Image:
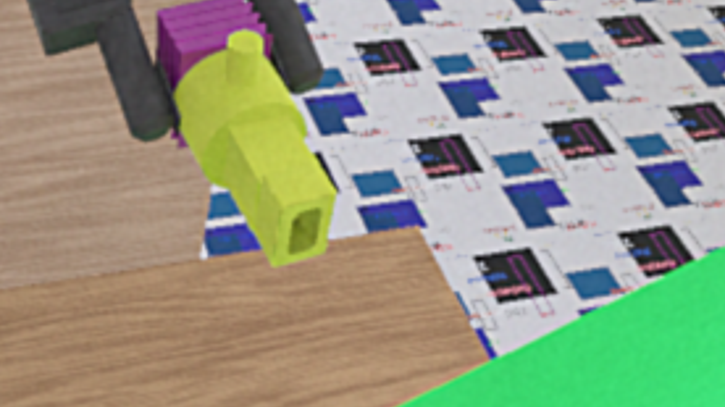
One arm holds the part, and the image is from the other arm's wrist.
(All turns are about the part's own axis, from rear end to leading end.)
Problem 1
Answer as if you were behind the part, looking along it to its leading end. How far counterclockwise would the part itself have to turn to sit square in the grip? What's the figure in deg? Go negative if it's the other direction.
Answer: -6.9
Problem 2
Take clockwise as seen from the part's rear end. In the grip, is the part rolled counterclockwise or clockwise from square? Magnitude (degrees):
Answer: counterclockwise, 6.9 deg
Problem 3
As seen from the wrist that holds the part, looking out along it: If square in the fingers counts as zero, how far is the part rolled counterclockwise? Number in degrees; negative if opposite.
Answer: 6.9
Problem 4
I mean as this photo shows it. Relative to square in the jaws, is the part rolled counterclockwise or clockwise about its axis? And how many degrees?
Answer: clockwise, 6.9 deg
